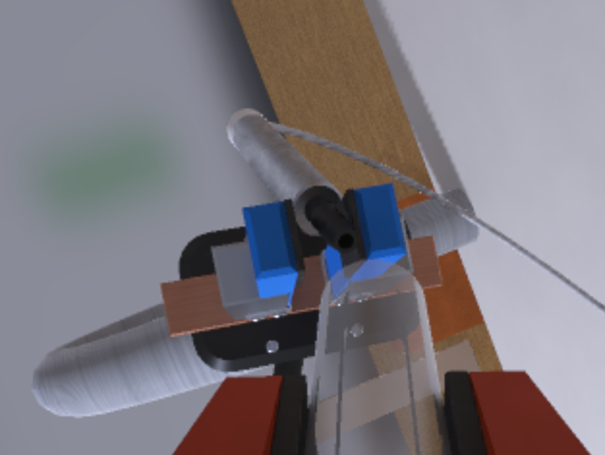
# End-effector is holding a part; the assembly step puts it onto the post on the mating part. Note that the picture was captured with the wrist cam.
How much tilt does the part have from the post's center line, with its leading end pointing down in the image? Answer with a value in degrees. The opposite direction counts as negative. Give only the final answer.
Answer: 0
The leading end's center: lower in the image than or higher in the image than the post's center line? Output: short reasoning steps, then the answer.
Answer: Leading end at (373, 307), post at (346, 241)
Gap along the axis ≈ 67.3 mm
Pushed straight on, it lands at (259, 165)
Its miss has a component of 85.9 px up in the image
Scale that way ≈ 4.54 px/mm
Offset = 85.9 / 4.54 = 18.9 mm
Answer: higher
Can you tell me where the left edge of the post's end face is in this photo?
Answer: (333, 243)
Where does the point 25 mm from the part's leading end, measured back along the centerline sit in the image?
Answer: (376, 425)
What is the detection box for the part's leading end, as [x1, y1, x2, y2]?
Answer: [320, 258, 425, 351]
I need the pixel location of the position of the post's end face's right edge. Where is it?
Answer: (358, 239)
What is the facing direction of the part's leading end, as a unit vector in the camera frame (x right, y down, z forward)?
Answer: [-0.02, -0.51, 0.86]
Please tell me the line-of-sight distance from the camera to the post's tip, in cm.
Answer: 16.3 cm
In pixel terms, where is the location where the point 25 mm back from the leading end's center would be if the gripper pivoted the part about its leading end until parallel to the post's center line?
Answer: (459, 415)
